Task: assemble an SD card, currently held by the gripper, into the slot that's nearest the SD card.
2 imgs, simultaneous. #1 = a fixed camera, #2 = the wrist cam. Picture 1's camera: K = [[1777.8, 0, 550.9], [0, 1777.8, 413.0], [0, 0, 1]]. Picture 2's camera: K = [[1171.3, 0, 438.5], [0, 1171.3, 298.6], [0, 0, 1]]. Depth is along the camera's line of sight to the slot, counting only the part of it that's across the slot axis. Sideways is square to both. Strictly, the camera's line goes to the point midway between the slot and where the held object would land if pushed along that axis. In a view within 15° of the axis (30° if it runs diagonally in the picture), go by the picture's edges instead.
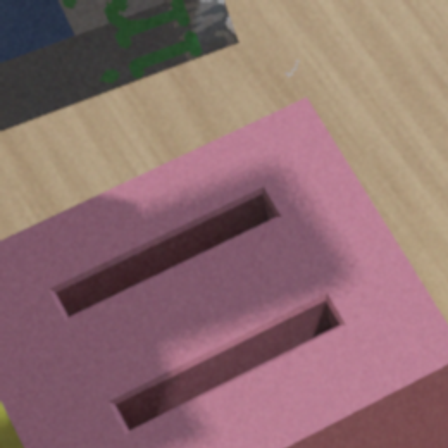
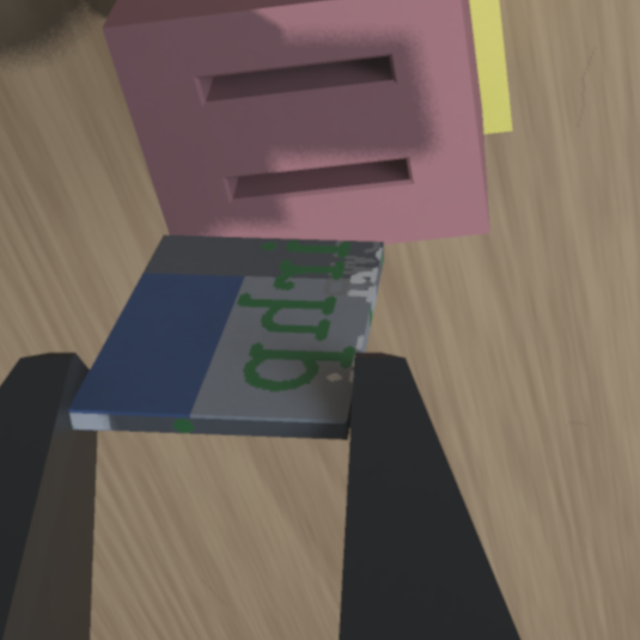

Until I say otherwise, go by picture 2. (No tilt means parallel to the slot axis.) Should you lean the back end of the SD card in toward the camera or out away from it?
away
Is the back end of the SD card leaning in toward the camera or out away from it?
toward
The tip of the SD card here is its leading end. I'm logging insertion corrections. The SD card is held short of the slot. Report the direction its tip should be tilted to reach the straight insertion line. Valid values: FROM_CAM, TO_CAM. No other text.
TO_CAM
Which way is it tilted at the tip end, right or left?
right
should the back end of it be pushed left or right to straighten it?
right
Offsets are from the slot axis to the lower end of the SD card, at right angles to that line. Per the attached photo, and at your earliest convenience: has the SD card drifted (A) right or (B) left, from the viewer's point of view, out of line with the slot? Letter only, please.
A
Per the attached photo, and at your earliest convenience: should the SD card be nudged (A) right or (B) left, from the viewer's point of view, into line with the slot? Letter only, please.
B
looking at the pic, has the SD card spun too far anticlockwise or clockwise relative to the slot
clockwise
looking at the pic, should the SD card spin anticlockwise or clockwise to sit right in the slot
anticlockwise
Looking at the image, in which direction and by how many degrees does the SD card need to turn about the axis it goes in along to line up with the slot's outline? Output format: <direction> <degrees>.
counterclockwise 7
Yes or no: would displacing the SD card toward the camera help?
Yes
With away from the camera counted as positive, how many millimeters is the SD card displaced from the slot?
1 mm
